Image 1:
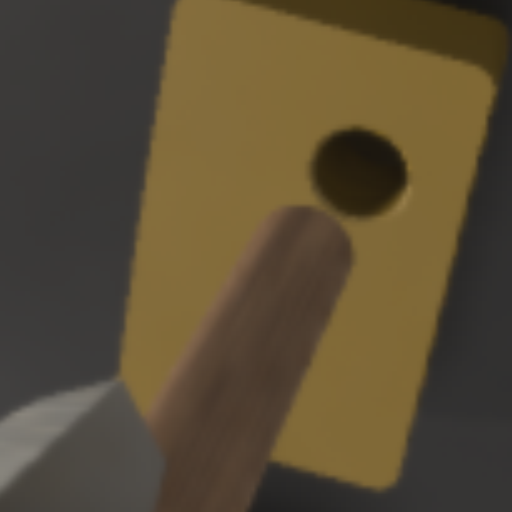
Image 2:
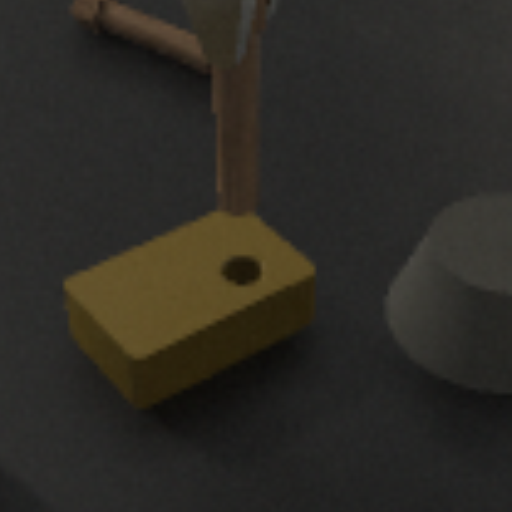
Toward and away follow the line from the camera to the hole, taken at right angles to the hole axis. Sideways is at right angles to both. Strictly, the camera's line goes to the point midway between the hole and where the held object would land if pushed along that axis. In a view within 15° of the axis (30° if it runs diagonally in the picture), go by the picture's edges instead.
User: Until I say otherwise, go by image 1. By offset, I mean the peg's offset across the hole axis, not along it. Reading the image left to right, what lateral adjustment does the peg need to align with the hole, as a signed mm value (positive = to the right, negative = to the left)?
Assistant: +1.5 mm
